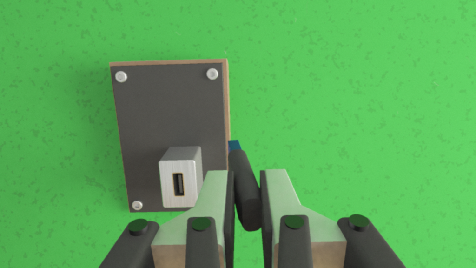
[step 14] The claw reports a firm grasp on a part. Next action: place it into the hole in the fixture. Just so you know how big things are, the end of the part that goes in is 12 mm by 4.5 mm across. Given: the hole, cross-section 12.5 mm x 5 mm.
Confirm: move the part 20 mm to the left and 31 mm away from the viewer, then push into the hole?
No. Swing the part's back end 9.9 deg to the left and 2.2 deg toward the viewer, pivoting on its tip. Then make that move, and push it straight in.
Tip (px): (233, 152)
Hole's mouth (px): (178, 184)
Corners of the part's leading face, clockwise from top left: (227, 140), (238, 139), (239, 165), (228, 165)
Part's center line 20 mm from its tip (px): (240, 174)
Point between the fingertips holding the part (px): (246, 192)
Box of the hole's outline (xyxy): [172, 173, 184, 196]
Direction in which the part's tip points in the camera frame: [-0.14, -0.35, 0.93]
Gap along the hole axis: 19 mm
